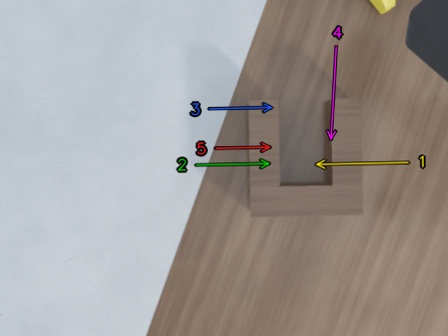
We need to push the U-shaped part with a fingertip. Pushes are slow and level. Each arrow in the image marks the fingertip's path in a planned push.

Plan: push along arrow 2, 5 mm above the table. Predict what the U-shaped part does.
It slides along with almost no turn.
